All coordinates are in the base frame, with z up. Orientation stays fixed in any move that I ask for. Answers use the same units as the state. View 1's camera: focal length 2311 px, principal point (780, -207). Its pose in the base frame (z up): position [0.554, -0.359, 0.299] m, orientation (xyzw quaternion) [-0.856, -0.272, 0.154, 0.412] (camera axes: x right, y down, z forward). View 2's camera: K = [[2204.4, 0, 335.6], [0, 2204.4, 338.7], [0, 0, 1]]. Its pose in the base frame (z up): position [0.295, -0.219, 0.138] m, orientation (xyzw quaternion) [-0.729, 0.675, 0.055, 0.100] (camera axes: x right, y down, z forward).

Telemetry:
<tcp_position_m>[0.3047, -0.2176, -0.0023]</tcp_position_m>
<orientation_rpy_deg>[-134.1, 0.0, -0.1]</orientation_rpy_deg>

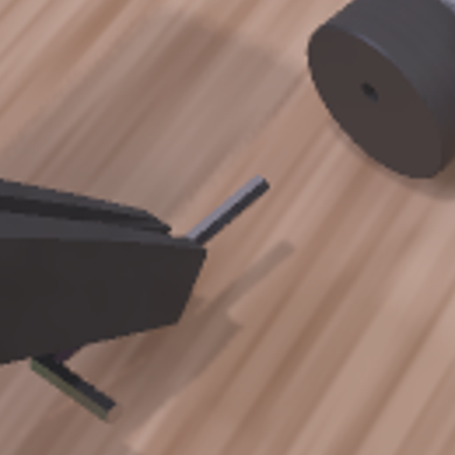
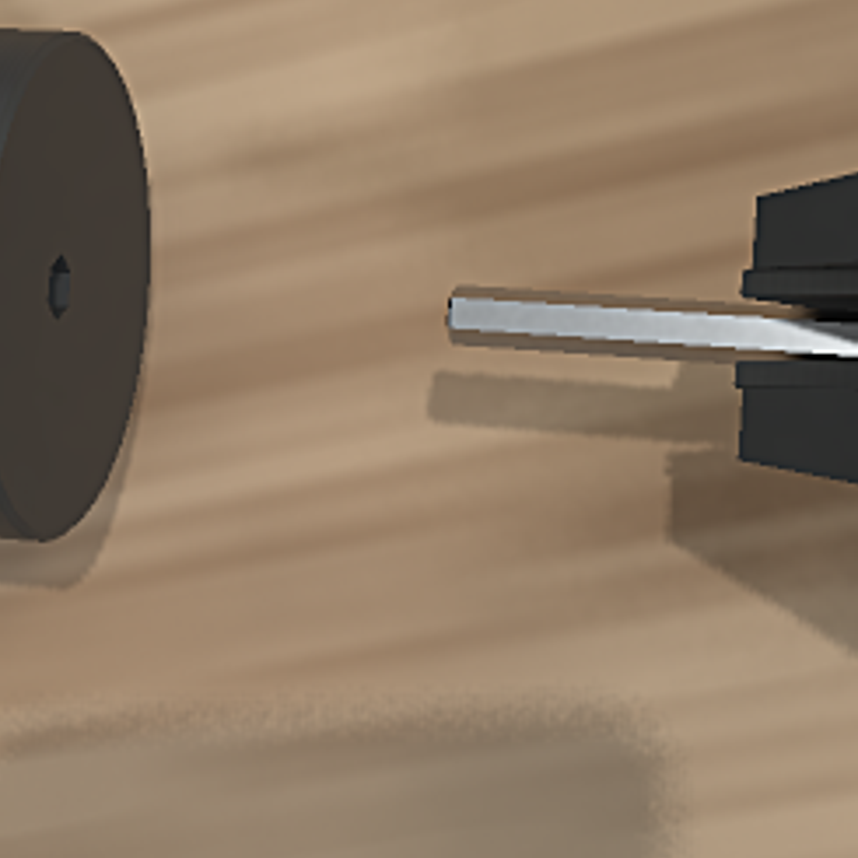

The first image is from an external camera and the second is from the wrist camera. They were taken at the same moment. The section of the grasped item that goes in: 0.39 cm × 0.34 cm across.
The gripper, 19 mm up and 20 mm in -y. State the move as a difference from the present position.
[0.0000, -0.0200, 0.0190]
